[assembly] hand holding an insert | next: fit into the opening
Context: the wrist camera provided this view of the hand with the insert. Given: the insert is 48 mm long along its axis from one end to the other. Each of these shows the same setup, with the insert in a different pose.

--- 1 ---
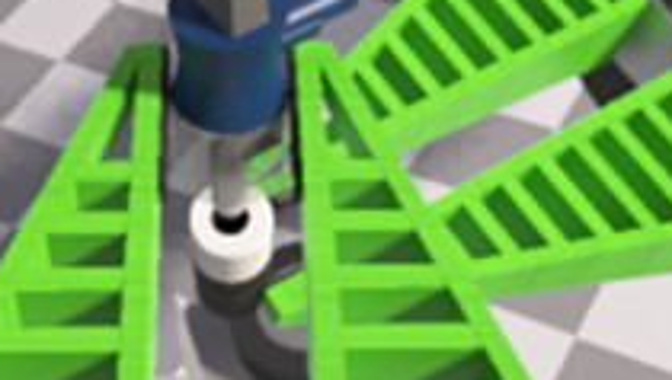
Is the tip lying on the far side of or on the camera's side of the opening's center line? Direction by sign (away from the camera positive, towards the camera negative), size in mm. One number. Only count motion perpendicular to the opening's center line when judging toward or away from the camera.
-1.9

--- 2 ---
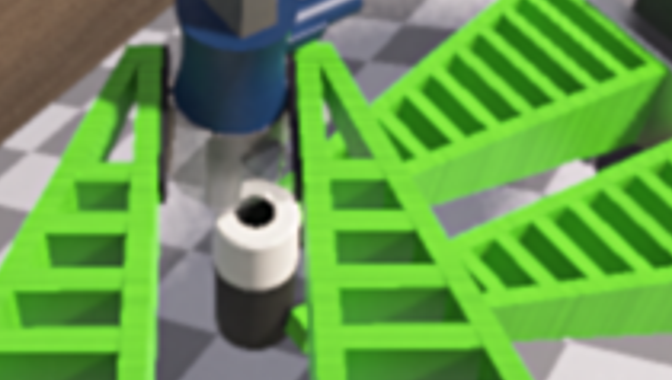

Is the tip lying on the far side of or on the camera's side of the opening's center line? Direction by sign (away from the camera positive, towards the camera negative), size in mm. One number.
+0.3

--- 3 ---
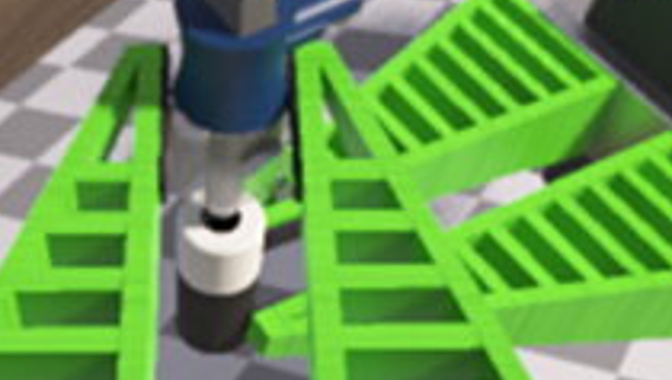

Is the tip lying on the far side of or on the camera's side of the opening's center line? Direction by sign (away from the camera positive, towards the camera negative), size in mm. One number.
-0.1

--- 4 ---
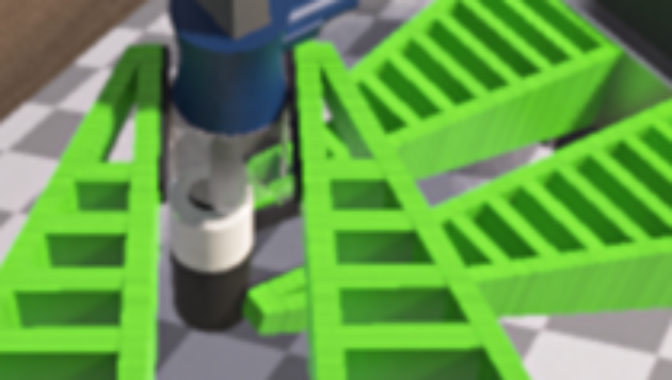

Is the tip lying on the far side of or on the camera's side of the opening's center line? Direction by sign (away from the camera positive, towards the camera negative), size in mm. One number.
-2.3

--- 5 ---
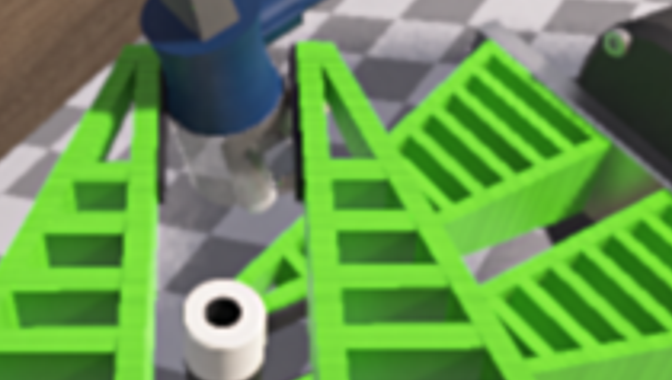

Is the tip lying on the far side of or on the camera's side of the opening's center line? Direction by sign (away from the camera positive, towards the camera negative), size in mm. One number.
+3.9

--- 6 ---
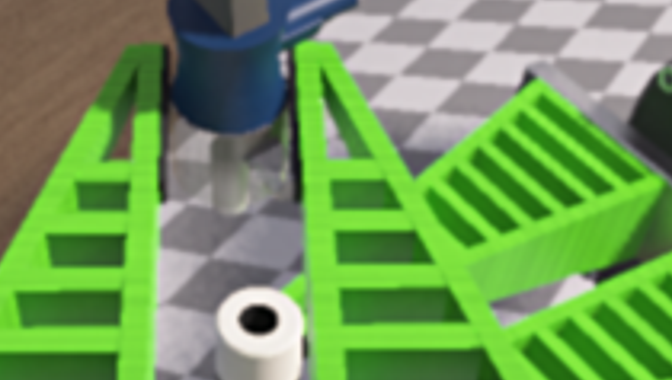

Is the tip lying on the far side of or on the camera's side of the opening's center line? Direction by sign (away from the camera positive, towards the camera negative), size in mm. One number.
+9.2

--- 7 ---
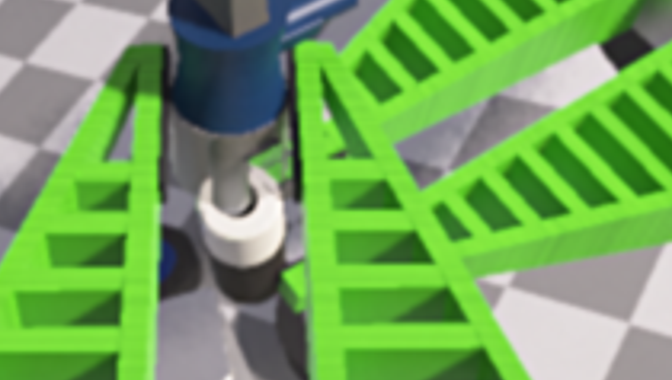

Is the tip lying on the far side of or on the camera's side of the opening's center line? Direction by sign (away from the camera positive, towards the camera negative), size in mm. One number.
-3.2
